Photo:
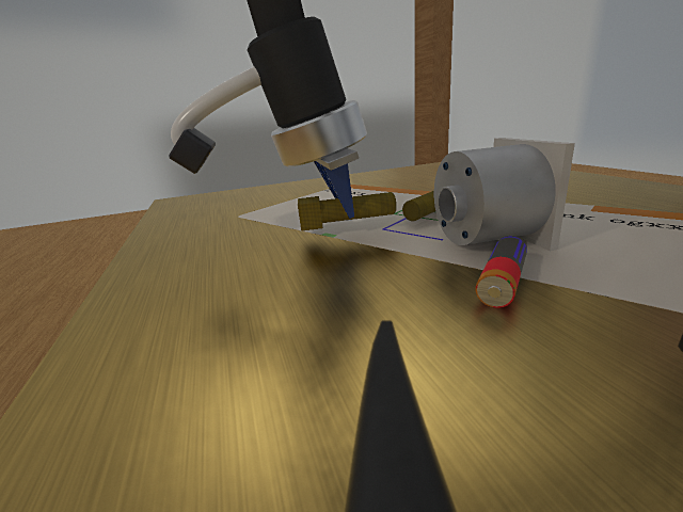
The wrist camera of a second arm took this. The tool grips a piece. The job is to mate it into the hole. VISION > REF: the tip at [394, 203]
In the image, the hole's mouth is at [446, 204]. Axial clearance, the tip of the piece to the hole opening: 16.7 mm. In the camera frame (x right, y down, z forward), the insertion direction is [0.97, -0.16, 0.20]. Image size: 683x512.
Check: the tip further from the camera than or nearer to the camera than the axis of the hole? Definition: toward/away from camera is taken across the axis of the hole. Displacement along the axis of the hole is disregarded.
further
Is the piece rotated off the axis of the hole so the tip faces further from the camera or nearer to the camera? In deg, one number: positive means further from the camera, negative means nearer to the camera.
-9
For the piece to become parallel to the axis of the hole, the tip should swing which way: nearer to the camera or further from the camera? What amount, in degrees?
further, 9 degrees
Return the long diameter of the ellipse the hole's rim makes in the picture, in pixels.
32 px
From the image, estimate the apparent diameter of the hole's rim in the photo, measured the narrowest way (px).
16 px
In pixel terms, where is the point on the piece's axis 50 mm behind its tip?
[342, 209]
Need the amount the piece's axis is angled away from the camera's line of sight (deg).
78 degrees
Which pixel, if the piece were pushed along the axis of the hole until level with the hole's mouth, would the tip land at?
[410, 200]
